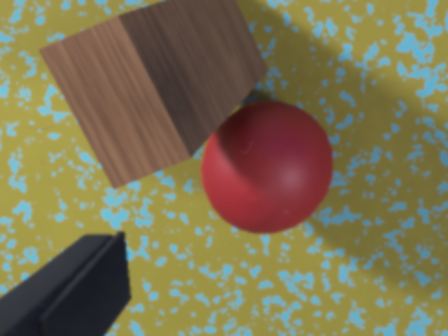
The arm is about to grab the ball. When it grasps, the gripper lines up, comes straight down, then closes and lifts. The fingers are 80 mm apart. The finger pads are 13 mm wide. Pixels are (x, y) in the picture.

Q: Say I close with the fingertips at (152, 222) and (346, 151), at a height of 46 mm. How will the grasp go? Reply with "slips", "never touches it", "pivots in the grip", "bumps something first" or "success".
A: slips
